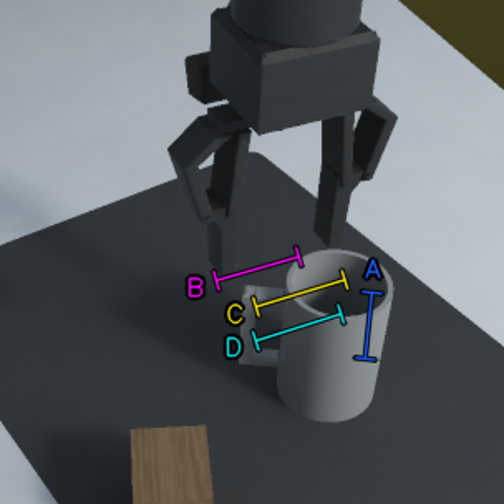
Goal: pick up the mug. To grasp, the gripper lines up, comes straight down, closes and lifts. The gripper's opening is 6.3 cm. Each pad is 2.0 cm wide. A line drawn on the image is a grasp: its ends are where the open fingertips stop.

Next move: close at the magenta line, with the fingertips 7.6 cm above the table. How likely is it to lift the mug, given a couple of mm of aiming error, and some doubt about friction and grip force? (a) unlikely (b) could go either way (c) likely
a
